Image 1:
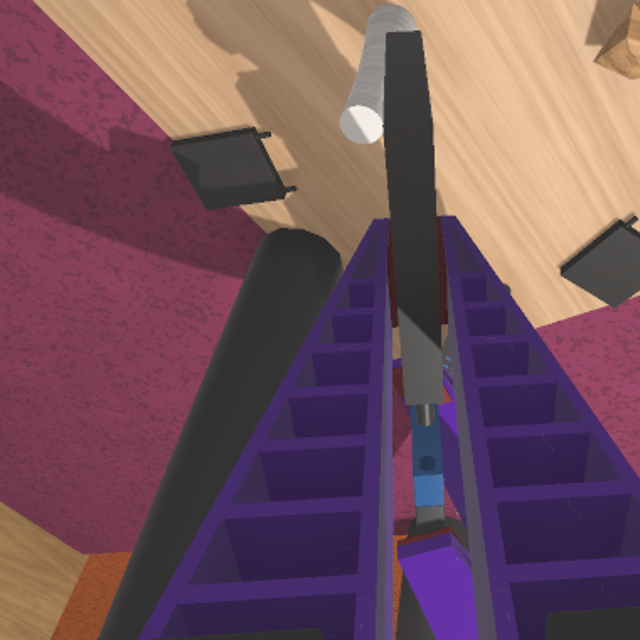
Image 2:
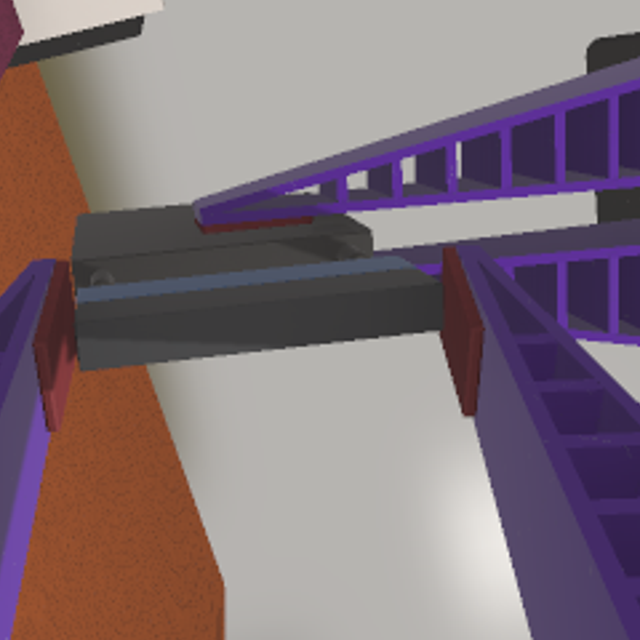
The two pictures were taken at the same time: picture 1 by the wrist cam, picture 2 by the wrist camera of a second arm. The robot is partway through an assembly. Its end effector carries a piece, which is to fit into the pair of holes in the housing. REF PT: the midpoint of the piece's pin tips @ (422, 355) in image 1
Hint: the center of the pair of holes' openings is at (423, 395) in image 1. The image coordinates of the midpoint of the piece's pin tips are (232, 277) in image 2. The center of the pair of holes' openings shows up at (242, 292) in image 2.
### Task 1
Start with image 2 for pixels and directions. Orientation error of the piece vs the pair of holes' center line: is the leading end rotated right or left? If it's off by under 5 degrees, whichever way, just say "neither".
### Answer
neither

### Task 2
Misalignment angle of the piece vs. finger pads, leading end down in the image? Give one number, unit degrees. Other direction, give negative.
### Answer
0

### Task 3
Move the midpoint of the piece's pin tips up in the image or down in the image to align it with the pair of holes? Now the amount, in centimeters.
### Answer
up, 0.01 cm
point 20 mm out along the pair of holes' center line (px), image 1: (420, 335)
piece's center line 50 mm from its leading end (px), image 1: (411, 173)
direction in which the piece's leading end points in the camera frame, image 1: [0.03, 0.83, 0.55]
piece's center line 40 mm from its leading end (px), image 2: (209, 241)
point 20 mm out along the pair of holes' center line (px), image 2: (228, 270)
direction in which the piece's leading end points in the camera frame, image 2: [0.15, 0.23, -0.96]
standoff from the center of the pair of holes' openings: 1.39 cm
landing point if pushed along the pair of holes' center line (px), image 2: (243, 293)
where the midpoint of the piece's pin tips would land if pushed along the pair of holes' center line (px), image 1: (424, 395)
